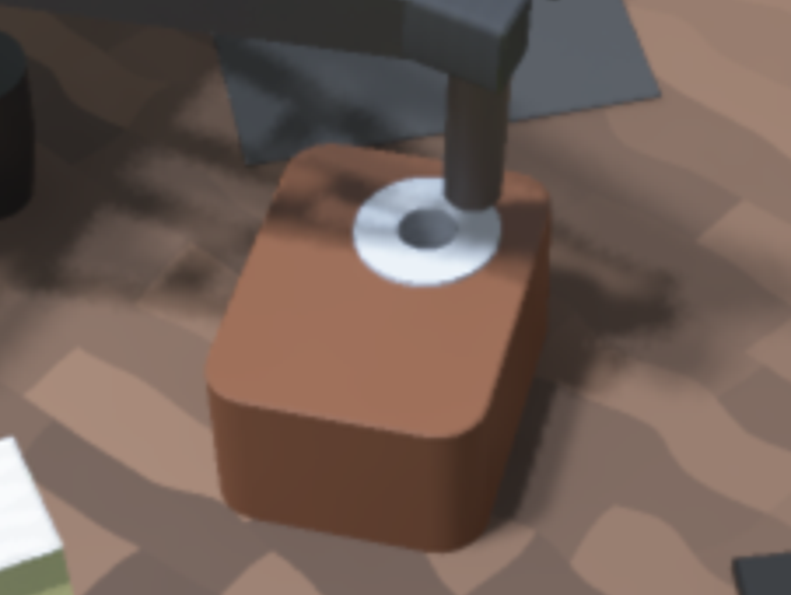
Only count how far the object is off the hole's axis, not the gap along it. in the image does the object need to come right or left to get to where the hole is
left

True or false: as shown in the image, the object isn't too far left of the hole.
True

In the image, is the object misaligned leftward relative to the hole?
No

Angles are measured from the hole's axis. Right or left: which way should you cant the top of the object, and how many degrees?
Left, 2 degrees

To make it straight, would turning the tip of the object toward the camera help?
Yes

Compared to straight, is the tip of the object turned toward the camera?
No
